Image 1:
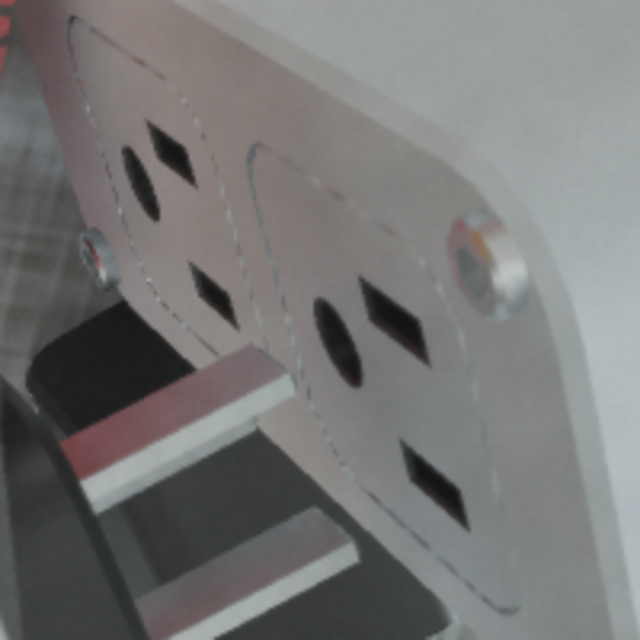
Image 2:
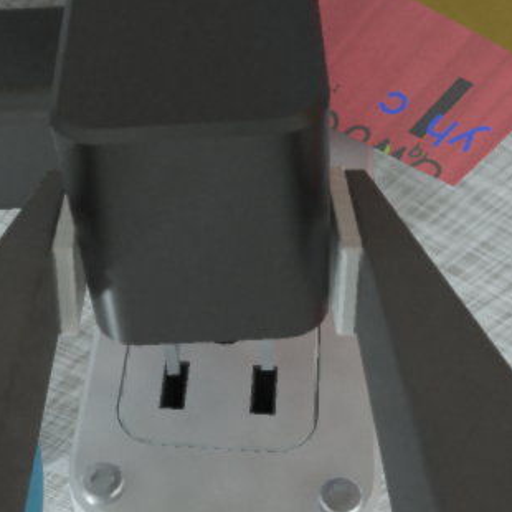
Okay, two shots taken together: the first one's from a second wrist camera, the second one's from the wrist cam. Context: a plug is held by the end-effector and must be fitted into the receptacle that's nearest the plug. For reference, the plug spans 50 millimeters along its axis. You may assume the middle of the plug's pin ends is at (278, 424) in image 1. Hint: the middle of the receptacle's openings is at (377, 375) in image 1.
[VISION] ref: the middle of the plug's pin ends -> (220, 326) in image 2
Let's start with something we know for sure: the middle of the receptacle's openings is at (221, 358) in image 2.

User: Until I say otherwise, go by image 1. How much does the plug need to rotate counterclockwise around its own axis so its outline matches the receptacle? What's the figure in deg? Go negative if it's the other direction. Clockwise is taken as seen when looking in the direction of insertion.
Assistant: -5
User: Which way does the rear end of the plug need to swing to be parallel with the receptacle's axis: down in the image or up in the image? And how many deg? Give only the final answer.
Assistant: up, 2°
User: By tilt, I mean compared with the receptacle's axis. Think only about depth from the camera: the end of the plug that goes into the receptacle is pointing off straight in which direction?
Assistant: Toward the camera
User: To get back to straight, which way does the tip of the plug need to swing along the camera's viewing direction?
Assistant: Away from the camera
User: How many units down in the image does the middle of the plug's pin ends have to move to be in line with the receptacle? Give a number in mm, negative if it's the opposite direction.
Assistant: 0
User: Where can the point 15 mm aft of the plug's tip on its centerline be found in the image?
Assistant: (77, 529)
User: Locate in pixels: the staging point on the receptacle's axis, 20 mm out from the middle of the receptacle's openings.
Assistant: (107, 503)
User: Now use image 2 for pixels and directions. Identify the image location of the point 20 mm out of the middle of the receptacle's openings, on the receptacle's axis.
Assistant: (219, 266)
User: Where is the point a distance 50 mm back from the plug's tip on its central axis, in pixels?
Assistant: (188, 34)
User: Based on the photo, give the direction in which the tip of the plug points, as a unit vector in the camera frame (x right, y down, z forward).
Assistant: [0.08, 0.70, 0.71]
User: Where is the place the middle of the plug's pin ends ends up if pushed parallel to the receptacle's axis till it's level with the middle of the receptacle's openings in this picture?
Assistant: (221, 358)
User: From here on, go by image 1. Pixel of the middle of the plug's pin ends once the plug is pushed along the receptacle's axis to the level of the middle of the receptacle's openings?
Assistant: (378, 376)
